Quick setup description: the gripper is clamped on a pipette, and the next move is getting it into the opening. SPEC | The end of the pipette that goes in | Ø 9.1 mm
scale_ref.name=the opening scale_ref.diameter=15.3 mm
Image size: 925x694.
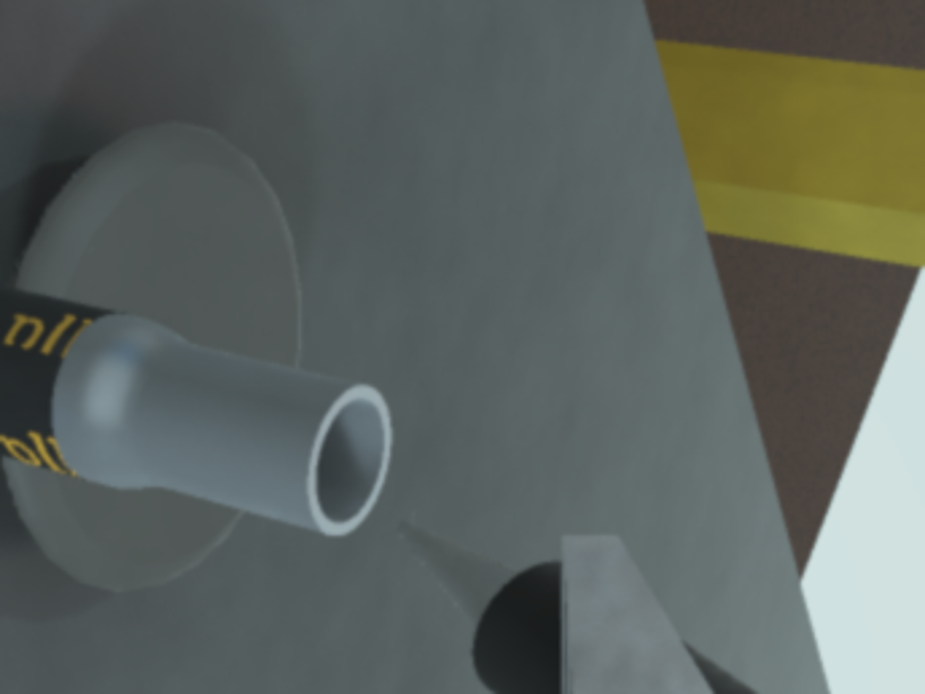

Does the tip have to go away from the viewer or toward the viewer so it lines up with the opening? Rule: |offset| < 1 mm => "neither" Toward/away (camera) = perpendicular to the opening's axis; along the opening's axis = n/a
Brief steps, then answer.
Tip at (403, 527), opening at (351, 461)
Gap along the axis ≈ 13.9 mm
Pushed straight in, it lands at (300, 499)
Its miss has a component of 40.1 px toward the viewer
Scale that way ≈ 4.36 px/mm
Offset = 40.1 / 4.36 = 9.2 mm
Answer: Away

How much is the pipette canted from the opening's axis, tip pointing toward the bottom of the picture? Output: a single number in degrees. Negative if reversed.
-14

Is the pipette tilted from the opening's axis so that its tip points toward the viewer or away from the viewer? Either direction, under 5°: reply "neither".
Away
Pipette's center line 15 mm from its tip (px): (477, 584)
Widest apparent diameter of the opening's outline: 127 px
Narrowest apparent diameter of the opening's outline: 63 px
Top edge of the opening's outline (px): (367, 399)
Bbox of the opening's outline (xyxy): [315, 398, 384, 523]
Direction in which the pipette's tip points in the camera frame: [-0.53, -0.47, 0.71]
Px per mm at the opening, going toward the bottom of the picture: 8.4
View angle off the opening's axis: 60°
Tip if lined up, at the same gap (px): (451, 487)
